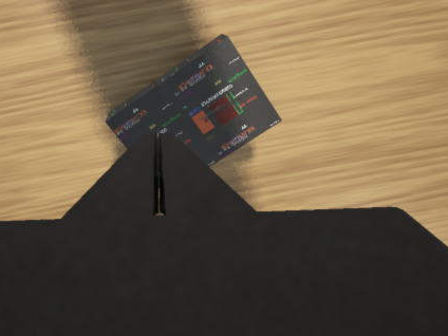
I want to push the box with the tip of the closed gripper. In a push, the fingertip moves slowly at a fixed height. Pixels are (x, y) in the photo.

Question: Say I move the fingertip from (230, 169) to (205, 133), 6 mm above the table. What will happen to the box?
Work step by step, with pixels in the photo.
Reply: In the photo, it goes mostly up.
The center of mass is at (192, 116).
The push's line passes through the center of mass.
Pushing up, through the center of mass, slides it with almost no turn.
Answer: It slides along with almost no turn.
